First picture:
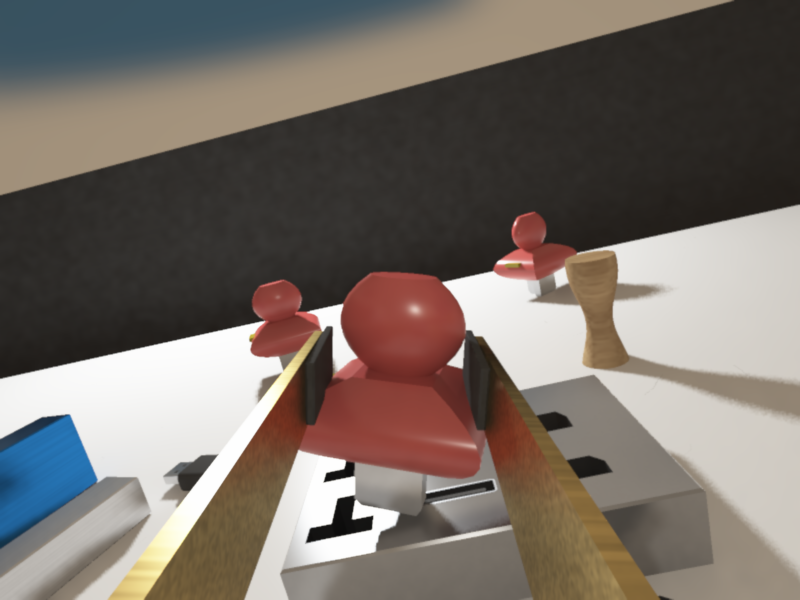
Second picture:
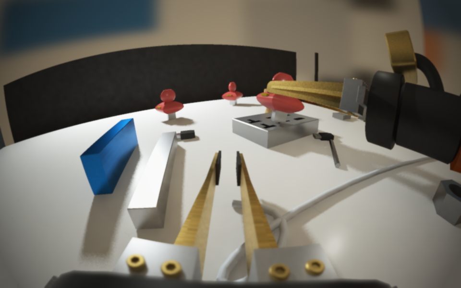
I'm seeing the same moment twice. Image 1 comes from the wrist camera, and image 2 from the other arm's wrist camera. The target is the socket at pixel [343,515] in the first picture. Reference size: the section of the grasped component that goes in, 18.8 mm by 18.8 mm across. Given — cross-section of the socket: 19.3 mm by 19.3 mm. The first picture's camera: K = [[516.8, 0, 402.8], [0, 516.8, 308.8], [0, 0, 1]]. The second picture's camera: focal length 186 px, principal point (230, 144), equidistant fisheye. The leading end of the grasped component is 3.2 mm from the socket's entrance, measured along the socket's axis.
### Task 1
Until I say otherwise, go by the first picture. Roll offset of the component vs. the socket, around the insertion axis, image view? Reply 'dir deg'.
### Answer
cw 14

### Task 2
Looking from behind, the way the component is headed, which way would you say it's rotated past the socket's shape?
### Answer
Clockwise.

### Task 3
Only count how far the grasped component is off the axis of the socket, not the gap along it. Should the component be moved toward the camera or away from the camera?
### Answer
away from the camera

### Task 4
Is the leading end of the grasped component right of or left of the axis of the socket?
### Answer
Right

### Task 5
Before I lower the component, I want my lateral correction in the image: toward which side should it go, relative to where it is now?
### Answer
The left.

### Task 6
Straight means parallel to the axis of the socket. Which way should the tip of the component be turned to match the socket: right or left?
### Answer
Right

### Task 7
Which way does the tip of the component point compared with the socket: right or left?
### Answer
Left
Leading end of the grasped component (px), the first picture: (396, 494)
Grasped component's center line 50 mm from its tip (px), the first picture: (401, 328)
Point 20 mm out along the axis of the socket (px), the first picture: (324, 455)
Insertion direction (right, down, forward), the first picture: [0.23, 0.95, 0.23]
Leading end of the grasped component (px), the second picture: (275, 121)
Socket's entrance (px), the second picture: (266, 125)
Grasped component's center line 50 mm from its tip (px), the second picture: (283, 84)
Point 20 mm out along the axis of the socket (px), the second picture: (266, 110)
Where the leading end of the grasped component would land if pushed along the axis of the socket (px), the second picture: (275, 123)
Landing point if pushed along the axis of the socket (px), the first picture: (398, 504)
